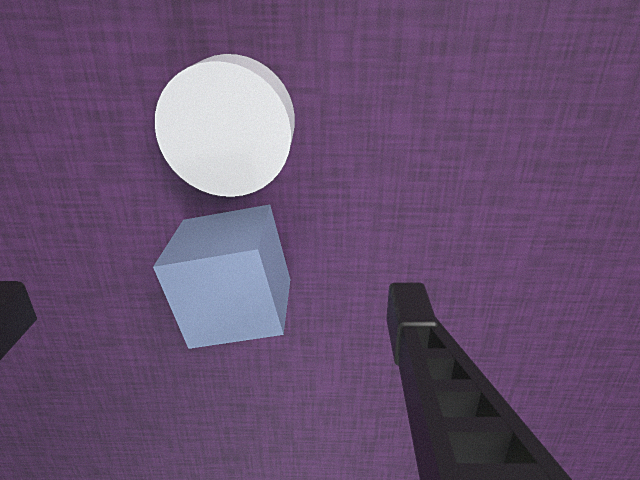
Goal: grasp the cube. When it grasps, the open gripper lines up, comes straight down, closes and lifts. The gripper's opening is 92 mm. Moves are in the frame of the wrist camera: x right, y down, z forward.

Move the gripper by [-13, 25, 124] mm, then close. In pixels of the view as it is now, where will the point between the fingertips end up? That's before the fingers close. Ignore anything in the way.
[242, 316]

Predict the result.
It slips out as the fingers close.
